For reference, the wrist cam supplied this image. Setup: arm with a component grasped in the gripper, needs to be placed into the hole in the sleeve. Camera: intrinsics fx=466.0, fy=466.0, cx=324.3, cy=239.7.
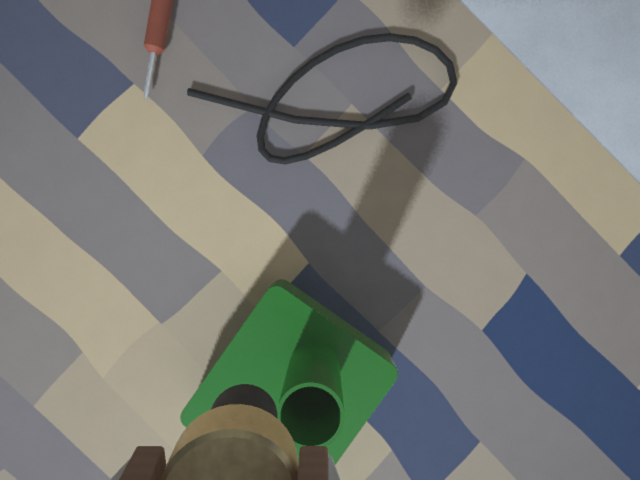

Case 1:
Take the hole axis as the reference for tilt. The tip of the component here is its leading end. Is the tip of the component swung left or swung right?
It's swung left.
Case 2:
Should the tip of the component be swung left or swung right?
It should be swung right.
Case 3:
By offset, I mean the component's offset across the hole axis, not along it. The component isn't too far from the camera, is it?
No, it isn't.
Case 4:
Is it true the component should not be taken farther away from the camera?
No
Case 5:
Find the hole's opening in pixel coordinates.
(310, 416)
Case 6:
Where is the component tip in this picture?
(243, 416)
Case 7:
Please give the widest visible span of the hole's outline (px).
60
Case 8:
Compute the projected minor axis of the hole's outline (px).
59
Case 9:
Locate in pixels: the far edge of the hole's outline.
(303, 445)
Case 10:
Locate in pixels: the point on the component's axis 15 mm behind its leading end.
(239, 444)
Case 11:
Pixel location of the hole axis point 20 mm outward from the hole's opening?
(308, 446)
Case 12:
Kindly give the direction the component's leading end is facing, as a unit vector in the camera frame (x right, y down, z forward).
[-0.10, -0.03, 0.99]
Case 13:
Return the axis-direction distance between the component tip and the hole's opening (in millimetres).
26.9
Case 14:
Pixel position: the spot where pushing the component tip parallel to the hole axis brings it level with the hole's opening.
(258, 381)
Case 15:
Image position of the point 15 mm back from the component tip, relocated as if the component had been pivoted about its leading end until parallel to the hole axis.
(232, 444)
